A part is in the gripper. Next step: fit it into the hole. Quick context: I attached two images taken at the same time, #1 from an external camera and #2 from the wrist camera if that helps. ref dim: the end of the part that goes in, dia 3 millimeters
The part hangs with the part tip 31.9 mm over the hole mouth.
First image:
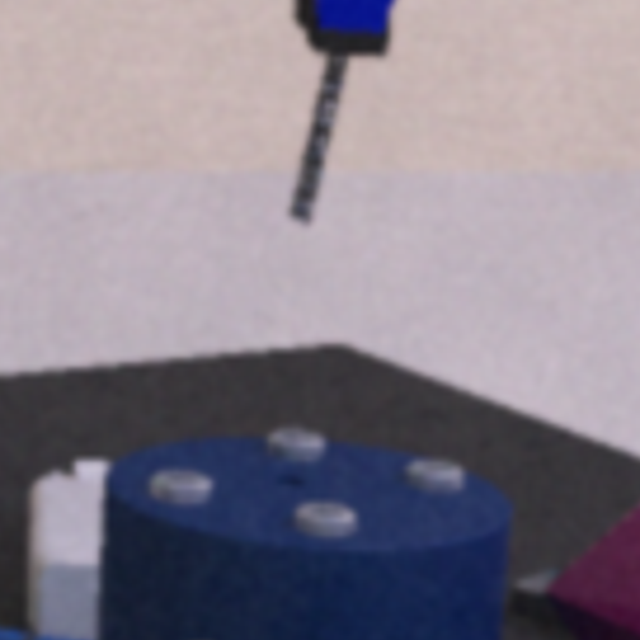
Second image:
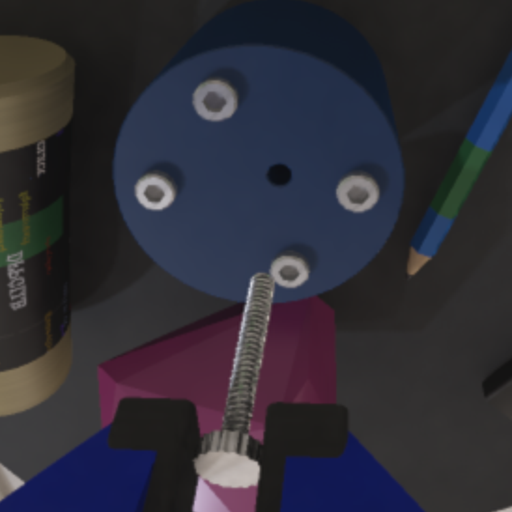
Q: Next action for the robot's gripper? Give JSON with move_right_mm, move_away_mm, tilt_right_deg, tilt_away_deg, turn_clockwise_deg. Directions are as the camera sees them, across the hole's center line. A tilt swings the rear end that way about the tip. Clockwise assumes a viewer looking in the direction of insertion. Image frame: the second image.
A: {"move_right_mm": -0.4, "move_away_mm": 0.6, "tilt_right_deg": 1, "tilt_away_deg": -9, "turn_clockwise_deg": 0}

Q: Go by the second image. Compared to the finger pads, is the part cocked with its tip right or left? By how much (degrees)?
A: right, 3 deg
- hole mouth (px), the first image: (287, 479)
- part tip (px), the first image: (299, 219)
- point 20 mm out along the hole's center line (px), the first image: (298, 318)
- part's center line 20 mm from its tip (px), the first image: (338, 56)
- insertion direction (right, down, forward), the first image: [-0.11, 0.93, 0.35]
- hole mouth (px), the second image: (279, 175)
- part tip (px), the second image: (263, 280)
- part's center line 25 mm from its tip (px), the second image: (231, 454)
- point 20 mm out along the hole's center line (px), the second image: (268, 235)
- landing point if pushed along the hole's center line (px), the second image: (282, 172)
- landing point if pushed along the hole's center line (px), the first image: (282, 478)
